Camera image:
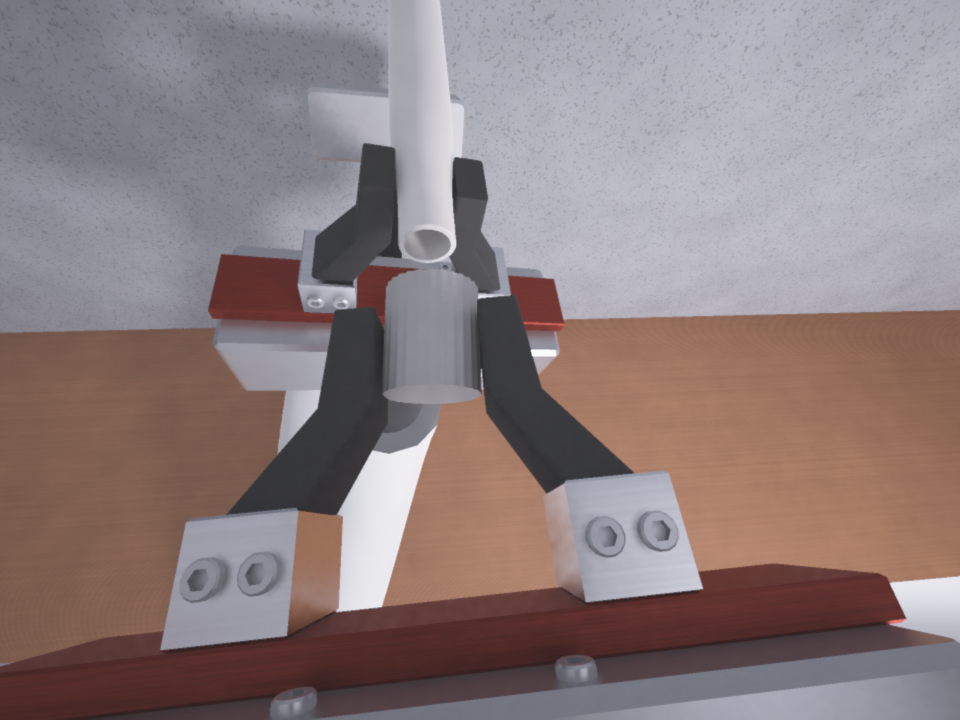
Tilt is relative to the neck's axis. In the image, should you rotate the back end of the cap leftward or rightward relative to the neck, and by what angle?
Rightward, 3°

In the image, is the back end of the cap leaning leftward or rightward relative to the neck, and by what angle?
Leftward, 3°

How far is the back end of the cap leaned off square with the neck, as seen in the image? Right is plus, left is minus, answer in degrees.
-3°

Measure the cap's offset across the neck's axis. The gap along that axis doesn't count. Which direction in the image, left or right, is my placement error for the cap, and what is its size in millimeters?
Right, 0.6 mm

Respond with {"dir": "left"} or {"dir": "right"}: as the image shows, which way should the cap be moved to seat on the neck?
{"dir": "left"}

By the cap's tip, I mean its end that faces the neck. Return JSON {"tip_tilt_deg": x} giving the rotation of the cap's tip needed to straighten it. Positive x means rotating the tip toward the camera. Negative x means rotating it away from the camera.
{"tip_tilt_deg": -7}
